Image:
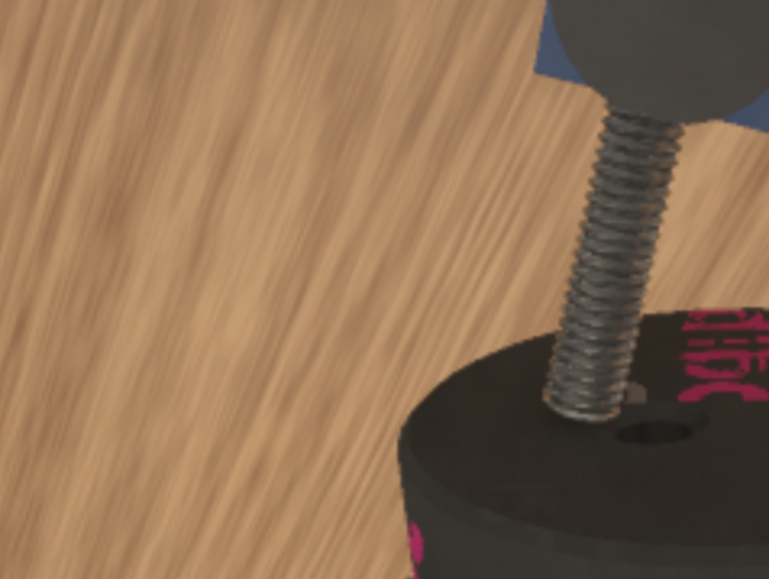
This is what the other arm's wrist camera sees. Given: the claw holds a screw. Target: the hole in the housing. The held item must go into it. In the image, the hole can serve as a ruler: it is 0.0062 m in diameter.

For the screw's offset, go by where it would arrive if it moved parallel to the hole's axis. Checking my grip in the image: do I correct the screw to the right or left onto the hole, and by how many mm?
Right, 5.5 mm
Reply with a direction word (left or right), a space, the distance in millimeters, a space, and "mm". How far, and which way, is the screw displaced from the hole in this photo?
left 5.5 mm
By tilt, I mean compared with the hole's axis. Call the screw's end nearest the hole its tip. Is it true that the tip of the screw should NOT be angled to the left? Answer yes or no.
yes
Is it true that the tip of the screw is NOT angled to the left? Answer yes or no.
no
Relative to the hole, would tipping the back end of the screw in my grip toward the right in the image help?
No
